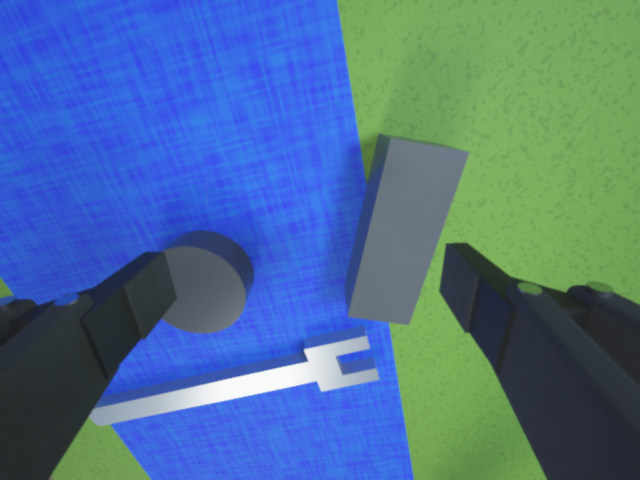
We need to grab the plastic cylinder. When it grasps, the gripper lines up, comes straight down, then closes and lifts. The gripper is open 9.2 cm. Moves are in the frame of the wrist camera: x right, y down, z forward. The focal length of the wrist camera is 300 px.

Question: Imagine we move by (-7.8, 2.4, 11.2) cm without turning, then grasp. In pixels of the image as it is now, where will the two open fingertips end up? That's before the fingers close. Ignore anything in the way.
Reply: (139, 290) and (267, 287)

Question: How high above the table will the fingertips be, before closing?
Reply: 1.4 cm

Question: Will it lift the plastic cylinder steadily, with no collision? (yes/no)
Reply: yes

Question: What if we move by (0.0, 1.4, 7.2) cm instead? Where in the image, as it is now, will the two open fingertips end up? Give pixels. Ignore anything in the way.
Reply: (232, 284) and (391, 279)

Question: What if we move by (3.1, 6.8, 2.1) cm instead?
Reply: (272, 433) and (498, 430)
